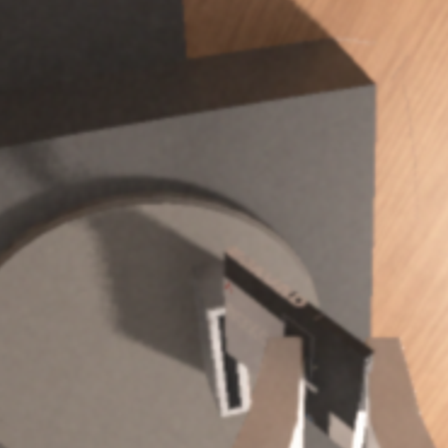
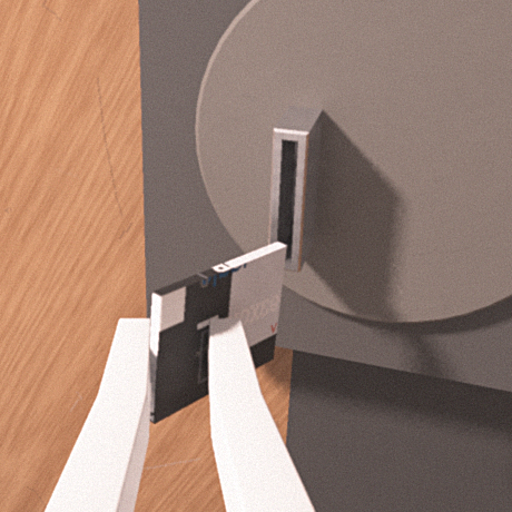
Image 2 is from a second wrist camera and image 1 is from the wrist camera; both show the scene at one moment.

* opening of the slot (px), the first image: [230, 363]
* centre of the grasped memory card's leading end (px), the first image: [228, 300]
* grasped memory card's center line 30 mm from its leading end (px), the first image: [353, 399]
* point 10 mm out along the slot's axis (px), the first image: [243, 399]
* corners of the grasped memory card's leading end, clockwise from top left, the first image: [222, 249], [232, 244], [234, 345], [225, 350]
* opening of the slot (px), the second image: [286, 203]
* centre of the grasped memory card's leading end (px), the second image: [276, 301]
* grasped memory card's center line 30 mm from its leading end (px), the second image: [161, 355]
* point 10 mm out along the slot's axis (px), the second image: [274, 226]
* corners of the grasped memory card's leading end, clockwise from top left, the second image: [278, 241], [287, 245], [274, 358], [265, 354]
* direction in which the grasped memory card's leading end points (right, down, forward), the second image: [0.71, -0.21, 0.68]
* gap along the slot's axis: 4.0 mm
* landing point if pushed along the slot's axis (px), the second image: [281, 291]
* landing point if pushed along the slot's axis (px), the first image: [223, 286]
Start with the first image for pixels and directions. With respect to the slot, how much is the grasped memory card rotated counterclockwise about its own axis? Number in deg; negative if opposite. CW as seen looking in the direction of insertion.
-1
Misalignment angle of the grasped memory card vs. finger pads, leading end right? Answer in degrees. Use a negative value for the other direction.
-45
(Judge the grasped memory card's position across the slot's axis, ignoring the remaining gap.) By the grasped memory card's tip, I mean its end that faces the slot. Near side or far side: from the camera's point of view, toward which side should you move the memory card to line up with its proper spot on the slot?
Far side
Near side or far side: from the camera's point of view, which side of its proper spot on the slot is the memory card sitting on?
Near side
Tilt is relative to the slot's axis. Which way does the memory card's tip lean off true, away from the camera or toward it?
Toward
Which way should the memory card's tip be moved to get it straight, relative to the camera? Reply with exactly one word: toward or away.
away
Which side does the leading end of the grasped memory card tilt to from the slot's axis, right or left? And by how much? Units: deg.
left, 24°
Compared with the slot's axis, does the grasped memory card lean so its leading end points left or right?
left
